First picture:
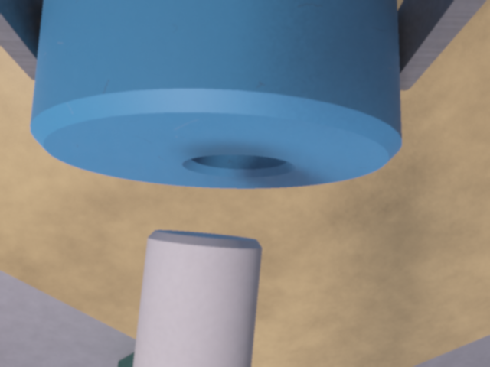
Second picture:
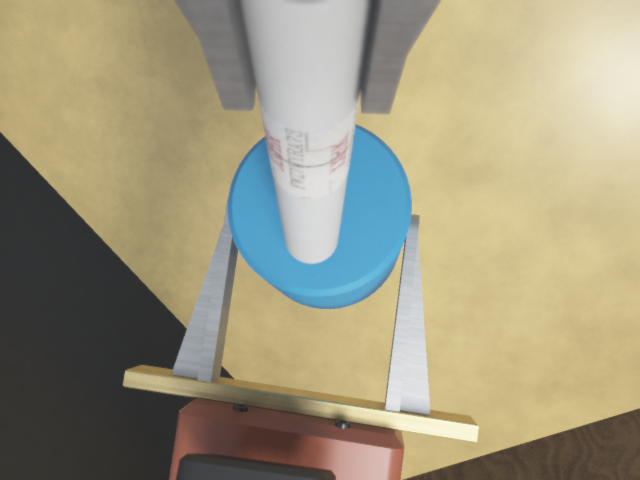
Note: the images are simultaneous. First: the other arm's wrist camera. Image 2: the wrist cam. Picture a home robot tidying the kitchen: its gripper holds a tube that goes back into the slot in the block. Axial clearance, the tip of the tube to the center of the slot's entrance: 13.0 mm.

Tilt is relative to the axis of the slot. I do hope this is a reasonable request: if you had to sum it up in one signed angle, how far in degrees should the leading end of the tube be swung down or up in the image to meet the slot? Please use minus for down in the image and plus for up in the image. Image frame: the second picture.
+4°
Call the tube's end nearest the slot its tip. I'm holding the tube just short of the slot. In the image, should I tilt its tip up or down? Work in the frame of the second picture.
Up
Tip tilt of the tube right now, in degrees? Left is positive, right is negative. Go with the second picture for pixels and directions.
+5°
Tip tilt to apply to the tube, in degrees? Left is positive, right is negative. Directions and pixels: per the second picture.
-5°
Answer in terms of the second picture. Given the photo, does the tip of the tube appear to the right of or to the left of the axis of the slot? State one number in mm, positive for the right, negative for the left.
2
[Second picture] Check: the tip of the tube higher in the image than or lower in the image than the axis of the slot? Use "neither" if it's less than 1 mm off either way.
Lower
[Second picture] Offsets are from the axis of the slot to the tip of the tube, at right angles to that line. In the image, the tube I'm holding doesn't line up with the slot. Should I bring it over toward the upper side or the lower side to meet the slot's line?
upper
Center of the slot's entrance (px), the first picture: (238, 167)
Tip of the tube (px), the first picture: (206, 235)
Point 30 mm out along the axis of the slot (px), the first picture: (234, 340)
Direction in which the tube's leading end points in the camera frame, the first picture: [0.10, -0.99, 0.08]
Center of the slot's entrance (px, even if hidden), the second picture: (308, 194)
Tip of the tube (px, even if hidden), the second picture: (311, 238)
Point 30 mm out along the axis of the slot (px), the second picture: (299, 164)
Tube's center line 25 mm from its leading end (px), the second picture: (310, 211)
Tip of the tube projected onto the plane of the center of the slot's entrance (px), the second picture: (314, 246)
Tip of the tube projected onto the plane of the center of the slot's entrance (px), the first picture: (209, 143)
